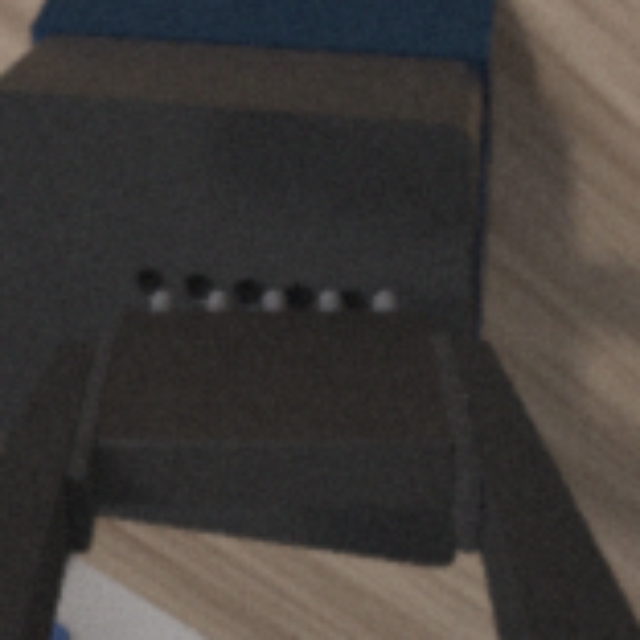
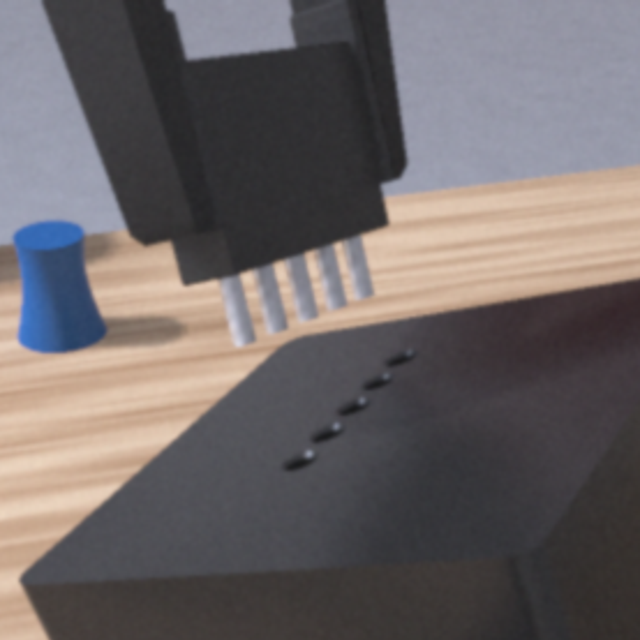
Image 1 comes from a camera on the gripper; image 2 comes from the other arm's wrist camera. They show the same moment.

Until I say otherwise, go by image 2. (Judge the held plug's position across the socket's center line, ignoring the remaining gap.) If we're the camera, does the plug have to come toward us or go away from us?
toward us

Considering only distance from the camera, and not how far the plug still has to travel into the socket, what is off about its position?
It is too far from the camera

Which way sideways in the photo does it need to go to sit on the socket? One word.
right

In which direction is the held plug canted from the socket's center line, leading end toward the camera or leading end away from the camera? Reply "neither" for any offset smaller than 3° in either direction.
toward
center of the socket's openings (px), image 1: [248, 294]
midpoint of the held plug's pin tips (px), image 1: [274, 300]
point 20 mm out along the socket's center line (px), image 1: [215, 370]
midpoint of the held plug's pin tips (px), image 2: [308, 319]
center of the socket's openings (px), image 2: [353, 407]
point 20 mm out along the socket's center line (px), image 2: [305, 276]
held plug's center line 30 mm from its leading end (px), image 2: [257, 108]
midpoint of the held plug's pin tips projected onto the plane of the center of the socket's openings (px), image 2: [335, 391]
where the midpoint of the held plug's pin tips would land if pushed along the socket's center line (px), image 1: [291, 259]

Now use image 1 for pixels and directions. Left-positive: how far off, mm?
-4.0 mm

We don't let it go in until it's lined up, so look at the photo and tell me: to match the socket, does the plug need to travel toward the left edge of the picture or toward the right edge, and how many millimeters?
Toward the left edge, 4.0 mm
